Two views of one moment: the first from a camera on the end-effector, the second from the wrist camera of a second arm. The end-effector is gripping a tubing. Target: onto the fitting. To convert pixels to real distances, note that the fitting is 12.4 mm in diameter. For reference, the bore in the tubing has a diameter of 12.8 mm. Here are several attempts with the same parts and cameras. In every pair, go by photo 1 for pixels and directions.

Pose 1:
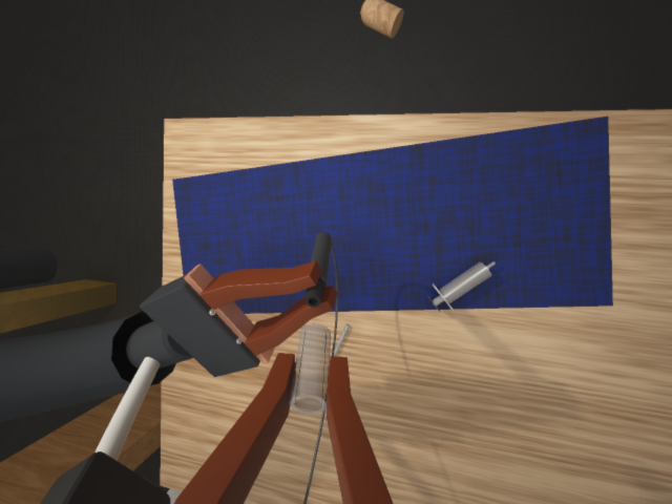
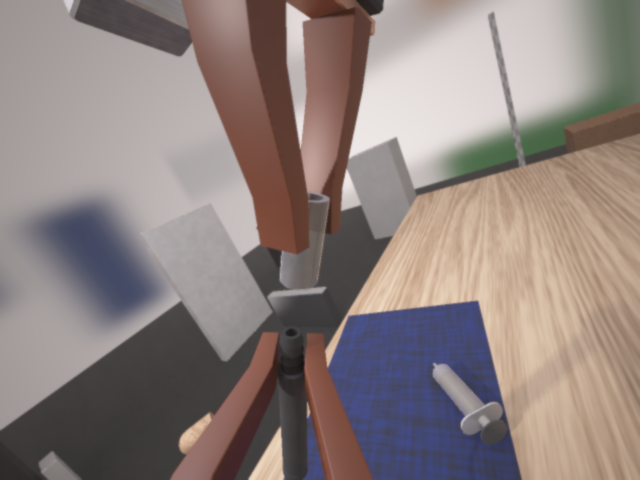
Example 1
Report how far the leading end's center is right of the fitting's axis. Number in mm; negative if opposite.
5

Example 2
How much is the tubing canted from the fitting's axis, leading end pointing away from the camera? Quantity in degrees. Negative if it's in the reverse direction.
-8

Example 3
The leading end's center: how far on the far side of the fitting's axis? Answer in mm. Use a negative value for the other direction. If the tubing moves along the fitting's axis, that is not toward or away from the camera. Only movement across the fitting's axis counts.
1
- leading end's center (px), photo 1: (315, 333)
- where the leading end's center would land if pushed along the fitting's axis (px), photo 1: (319, 304)
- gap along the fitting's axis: 28 mm

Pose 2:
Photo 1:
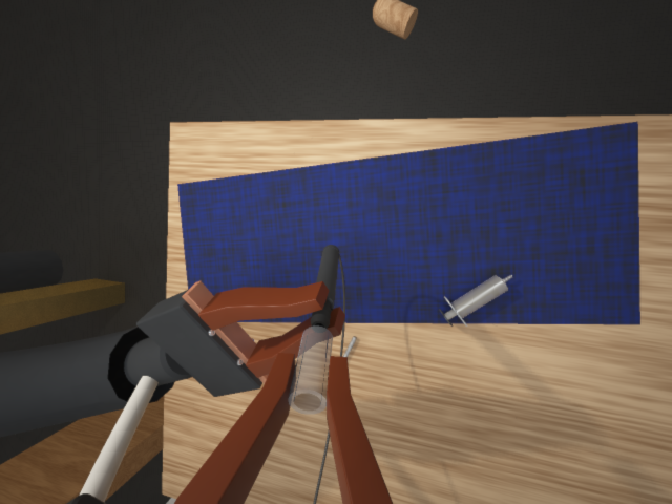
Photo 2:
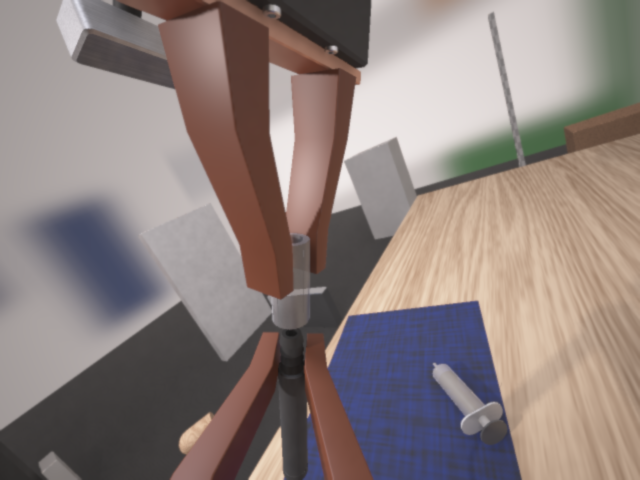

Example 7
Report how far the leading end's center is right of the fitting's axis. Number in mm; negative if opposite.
0

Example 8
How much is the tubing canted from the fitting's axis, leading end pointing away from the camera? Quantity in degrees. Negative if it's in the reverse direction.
0

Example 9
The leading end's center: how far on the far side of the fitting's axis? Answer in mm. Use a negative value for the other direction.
0
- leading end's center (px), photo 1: (317, 337)
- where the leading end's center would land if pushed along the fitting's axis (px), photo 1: (319, 327)
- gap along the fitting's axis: 9 mm

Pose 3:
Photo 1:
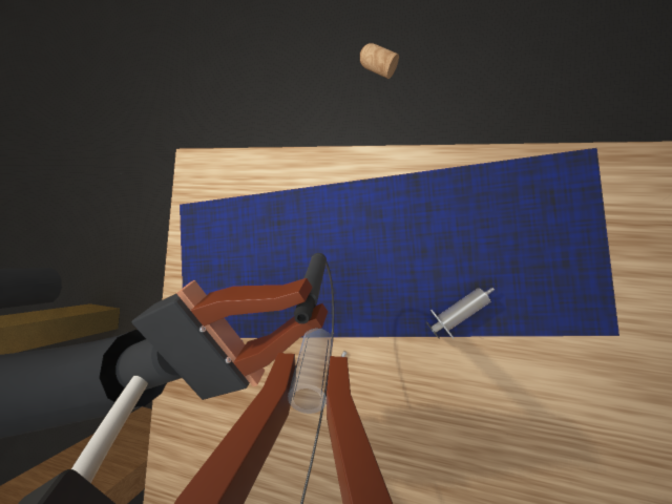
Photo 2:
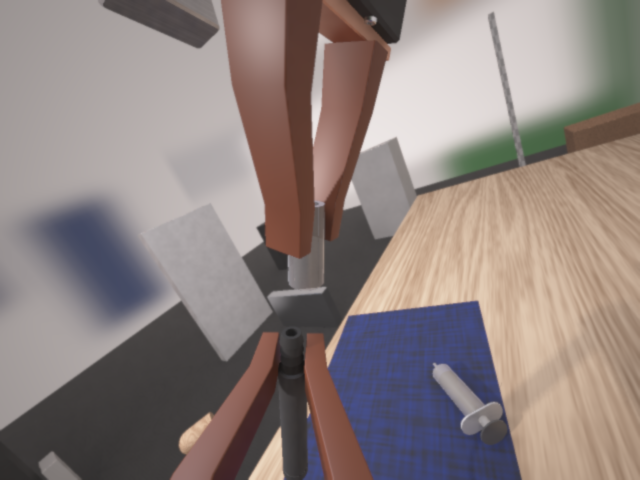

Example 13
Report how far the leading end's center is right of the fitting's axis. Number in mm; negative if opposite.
13

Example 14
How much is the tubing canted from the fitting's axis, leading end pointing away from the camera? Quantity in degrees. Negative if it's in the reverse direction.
0
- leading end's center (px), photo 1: (318, 340)
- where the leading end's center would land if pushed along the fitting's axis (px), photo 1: (321, 319)
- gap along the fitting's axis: 22 mm

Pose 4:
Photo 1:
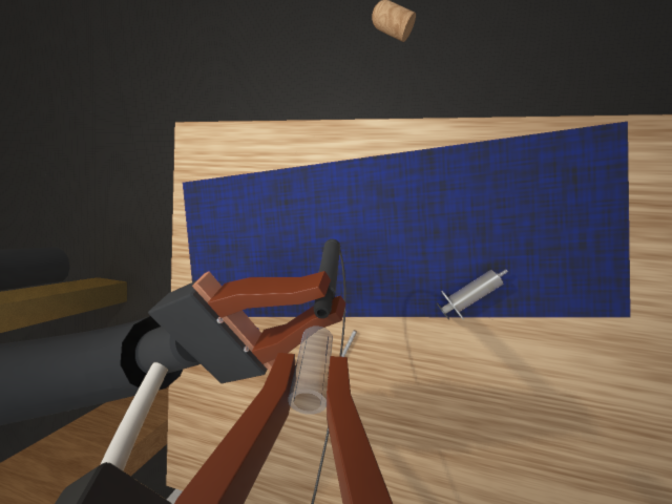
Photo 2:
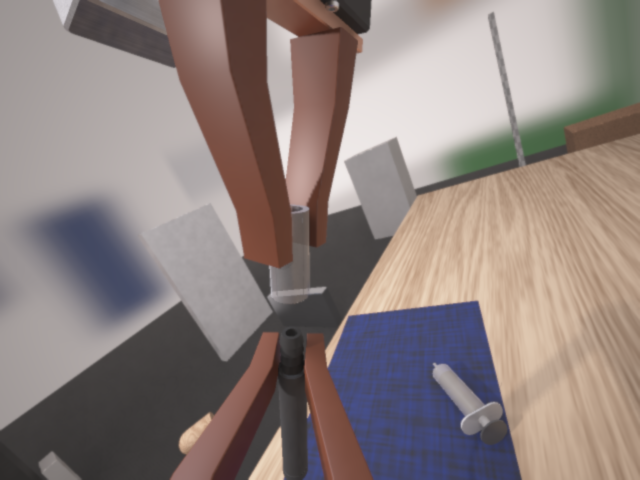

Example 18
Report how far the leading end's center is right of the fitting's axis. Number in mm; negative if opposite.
0

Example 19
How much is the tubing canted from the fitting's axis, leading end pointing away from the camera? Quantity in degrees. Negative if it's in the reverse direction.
0

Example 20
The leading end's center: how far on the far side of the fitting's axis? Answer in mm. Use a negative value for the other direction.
0
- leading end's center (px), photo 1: (317, 337)
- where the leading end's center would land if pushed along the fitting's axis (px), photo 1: (321, 313)
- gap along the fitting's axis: 22 mm

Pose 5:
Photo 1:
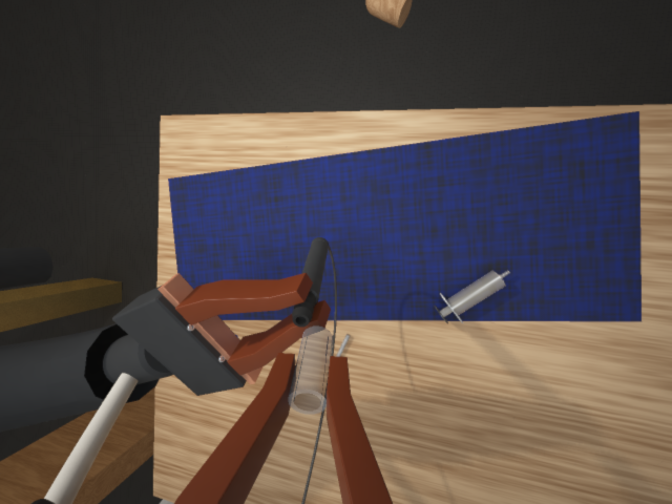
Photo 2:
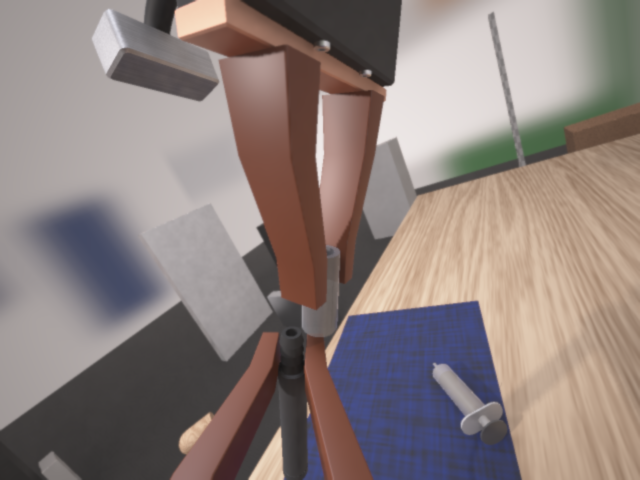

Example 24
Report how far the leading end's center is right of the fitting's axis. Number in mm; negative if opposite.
12

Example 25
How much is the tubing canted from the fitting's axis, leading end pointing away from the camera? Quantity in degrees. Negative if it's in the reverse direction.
0

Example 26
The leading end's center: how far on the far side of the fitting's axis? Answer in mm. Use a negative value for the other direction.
8
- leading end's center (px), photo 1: (317, 337)
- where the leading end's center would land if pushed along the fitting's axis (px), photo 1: (318, 335)
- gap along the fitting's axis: 2 mm

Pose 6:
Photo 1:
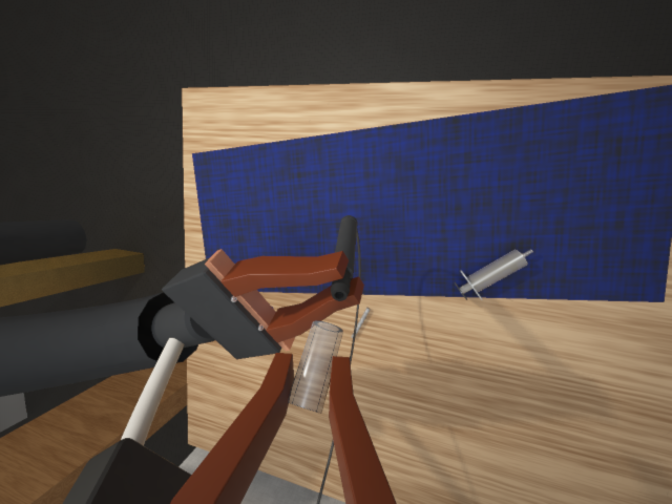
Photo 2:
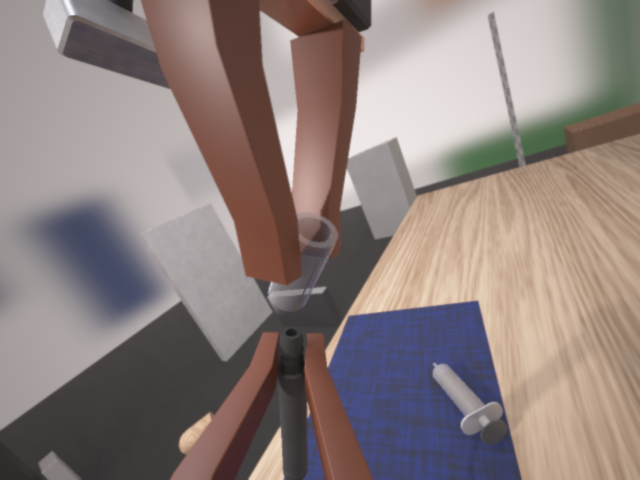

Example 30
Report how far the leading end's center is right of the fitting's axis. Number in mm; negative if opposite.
-4

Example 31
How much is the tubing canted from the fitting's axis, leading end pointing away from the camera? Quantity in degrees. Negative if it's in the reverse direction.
-28

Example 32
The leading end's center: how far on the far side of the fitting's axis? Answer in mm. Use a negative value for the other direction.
2
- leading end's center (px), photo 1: (328, 326)
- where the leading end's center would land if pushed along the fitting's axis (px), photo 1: (332, 297)
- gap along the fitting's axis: 25 mm
